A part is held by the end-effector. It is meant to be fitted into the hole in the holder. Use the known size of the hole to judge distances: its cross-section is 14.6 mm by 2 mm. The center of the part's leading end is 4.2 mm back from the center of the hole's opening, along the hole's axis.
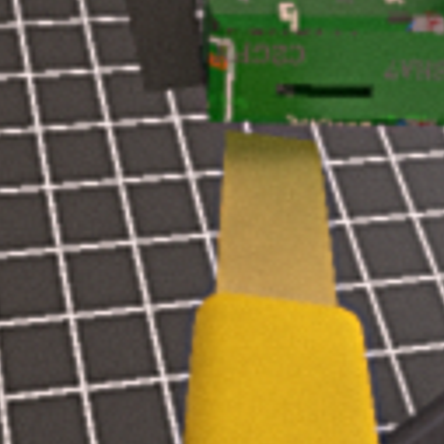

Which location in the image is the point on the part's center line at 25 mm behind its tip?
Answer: (273, 210)

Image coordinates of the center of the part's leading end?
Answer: (272, 137)

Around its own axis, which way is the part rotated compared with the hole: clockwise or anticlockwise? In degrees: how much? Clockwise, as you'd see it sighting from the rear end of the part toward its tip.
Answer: 5° clockwise

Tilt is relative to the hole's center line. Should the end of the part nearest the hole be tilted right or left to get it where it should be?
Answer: left

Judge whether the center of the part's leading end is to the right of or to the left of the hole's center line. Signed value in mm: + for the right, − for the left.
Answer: -9.3

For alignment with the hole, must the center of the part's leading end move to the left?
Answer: no

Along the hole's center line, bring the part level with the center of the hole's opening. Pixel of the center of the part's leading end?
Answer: (269, 126)

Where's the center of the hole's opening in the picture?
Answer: (324, 91)

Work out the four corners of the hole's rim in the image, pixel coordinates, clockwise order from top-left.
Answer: (275, 84), (373, 85), (372, 98), (275, 96)

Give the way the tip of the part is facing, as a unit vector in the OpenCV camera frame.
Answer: [0.08, -0.35, 0.93]

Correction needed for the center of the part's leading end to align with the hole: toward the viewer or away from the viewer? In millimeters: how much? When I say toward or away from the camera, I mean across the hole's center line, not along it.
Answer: 3.4 mm toward

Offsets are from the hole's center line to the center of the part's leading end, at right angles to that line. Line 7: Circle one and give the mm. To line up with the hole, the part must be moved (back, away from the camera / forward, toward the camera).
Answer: Forward, toward the camera, 3.4 mm
